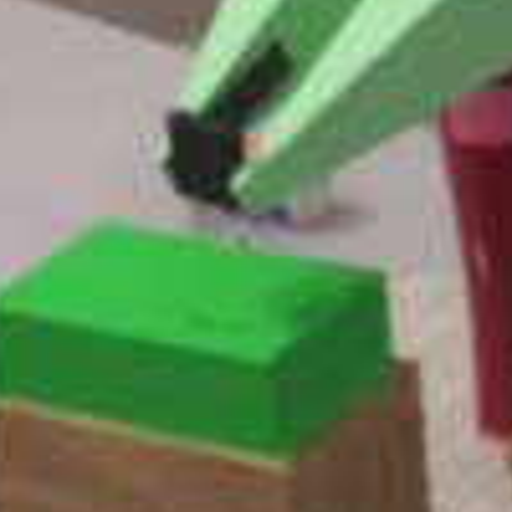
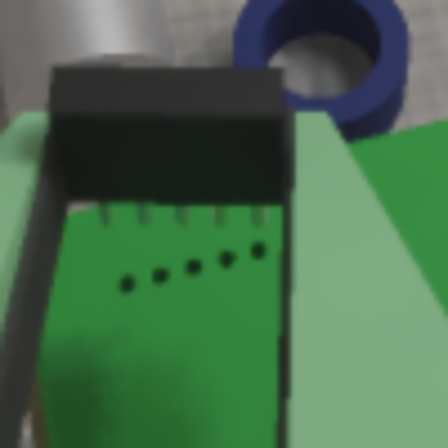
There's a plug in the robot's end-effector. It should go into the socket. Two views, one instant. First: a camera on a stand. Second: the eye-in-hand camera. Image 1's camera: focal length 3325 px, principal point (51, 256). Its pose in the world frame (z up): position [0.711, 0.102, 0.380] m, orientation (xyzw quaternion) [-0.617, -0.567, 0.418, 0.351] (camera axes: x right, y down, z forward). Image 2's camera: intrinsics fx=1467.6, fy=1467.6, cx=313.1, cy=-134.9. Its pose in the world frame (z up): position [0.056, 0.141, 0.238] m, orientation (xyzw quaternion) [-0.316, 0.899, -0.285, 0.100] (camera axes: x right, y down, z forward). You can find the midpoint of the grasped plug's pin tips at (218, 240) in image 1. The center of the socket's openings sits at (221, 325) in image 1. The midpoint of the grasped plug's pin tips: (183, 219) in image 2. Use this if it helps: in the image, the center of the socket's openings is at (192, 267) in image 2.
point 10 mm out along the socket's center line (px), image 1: (216, 280)
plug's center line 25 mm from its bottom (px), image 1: (203, 125)
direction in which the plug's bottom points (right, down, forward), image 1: [0.14, 0.91, 0.39]
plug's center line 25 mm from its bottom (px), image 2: (168, 98)
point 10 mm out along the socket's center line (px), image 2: (185, 231)
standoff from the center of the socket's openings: 18 mm
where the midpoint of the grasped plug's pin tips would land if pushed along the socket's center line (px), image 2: (195, 286)
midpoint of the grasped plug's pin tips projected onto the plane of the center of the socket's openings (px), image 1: (227, 320)
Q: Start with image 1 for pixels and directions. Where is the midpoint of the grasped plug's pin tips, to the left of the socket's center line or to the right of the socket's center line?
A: right
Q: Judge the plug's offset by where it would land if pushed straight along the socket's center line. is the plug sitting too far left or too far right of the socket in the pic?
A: too far right
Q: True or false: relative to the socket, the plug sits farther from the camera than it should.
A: True
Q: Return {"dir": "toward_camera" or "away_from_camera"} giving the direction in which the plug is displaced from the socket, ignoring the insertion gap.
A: {"dir": "away_from_camera"}
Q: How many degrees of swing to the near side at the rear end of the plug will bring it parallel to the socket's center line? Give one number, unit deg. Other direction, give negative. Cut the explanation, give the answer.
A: +1
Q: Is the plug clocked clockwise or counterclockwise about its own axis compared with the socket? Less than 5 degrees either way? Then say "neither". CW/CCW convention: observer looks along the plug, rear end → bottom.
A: clockwise
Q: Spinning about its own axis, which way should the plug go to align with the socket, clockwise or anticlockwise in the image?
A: It should go anticlockwise.
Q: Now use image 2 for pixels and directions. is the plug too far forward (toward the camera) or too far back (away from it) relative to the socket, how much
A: too far forward, 2 mm
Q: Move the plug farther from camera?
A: Yes
